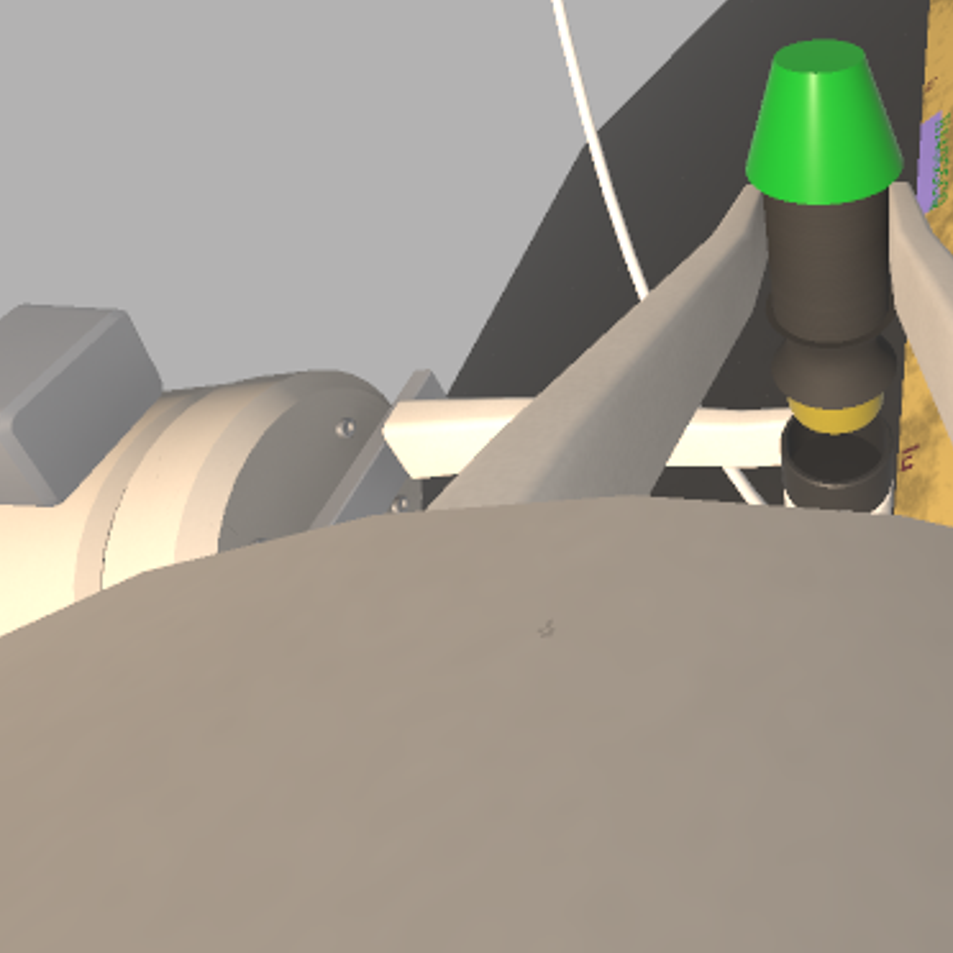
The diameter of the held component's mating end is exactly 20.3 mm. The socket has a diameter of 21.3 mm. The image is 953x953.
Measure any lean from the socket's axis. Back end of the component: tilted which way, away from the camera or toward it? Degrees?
Away from the camera, 2°
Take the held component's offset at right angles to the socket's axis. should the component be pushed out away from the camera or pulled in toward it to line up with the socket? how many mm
pulled in toward the camera, 5.5 mm
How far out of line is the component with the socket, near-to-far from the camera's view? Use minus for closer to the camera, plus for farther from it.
+5.5 mm
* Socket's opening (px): [836, 439]
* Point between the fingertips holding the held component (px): [828, 219]
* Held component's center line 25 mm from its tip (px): [831, 306]
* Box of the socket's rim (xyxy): [785, 401, 886, 481]
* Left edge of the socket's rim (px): [785, 440]
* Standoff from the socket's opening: 6.0 mm
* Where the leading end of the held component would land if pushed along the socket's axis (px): [836, 419]
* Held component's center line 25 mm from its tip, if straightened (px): [832, 308]
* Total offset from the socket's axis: 5.5 mm
